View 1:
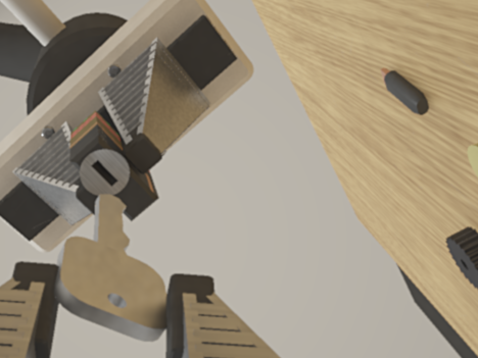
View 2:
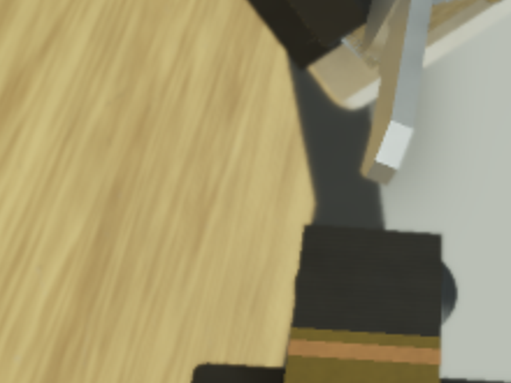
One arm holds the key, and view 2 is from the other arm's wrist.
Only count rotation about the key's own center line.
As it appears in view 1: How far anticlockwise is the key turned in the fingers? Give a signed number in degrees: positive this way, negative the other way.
-23.1
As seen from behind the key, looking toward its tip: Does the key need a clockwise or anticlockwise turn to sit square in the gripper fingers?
Anticlockwise
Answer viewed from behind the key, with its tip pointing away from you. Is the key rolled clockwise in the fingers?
Yes
